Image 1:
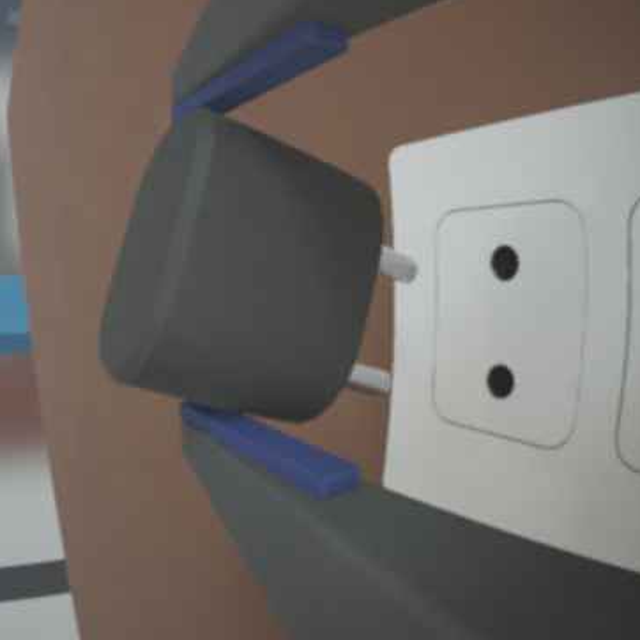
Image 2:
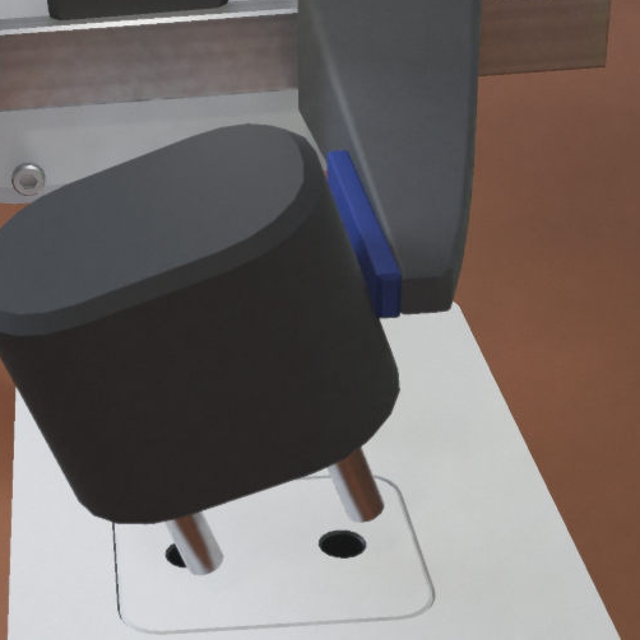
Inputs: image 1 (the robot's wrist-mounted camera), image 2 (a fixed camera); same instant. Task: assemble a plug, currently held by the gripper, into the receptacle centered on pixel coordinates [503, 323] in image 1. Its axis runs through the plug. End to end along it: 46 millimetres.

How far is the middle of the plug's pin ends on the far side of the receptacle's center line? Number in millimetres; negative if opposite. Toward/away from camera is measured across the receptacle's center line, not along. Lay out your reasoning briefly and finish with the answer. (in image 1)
Image 1: leading end at x=398, y=328, receptacle at x=503, y=323
Image 2: leading end at x=286, y=538, receptacle at x=265, y=548
Let g be the gap along the axis, d the offset away from image 1's camera, and s the offset downward in image 1
s ≈ -2.2 mm
In image 1 it looks 17.9 mm out along the axis: 0.49 g + 0.87 d + 0.02 s = 17.9
In image 2 it looks 1.2 mm out along the axis: 0.8 g - 0.57 d + 0.19 s = 1.2
Solving: g = 11.9 mm, d = 13.9 mm
Final answer: +13.9
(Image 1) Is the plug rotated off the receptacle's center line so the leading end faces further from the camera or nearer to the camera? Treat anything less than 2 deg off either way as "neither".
neither
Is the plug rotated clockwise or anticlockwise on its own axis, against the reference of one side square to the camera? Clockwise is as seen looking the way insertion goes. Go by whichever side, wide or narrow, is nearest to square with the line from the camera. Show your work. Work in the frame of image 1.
Across its leading end, its midline runs from x=380, y=397 to x=412, y=260
Square to the camera, that would run from x=373, y=394 to x=419, y=261
So it's rolled about 9° anticlockwise
Final answer: Anticlockwise
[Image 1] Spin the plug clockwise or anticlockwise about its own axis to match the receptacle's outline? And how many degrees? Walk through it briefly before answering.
Across its leading end, its midline runs from x=380, y=397 to x=412, y=260
Matched to the receptacle, that would run from x=380, y=397 to x=412, y=260
So it's rolled about 0°
Final answer: 0 deg
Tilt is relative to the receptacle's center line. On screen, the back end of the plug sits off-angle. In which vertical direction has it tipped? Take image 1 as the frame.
Up
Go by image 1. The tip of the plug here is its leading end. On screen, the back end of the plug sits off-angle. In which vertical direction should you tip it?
Down
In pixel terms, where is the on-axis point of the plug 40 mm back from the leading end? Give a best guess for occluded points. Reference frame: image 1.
x=184, y=253
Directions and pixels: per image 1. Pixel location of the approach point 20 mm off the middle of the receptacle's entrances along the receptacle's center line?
x=435, y=337
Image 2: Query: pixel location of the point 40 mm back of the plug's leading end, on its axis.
x=158, y=261
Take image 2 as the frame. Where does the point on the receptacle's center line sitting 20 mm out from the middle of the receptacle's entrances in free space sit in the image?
x=262, y=411
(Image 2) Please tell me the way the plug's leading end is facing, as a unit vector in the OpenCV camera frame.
[0.39, 0.77, 0.50]
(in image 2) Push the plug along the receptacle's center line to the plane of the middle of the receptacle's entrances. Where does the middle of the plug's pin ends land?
x=287, y=621
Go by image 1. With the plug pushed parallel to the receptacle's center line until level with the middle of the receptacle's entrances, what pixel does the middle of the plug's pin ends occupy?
x=439, y=322
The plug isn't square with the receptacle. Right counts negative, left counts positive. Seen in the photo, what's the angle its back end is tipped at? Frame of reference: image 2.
18°
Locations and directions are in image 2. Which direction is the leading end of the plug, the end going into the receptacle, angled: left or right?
right
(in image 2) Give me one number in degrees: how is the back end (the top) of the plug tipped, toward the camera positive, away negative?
+7°
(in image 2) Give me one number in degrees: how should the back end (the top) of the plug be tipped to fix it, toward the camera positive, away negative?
-7°
